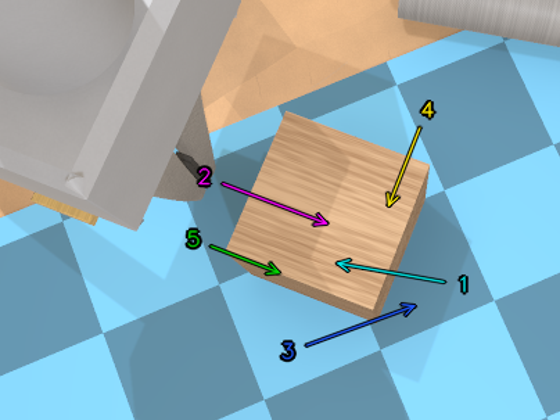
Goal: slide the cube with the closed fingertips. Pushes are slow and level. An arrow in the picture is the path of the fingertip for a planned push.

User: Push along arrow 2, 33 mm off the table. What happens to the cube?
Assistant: It slides along with almost no turn.
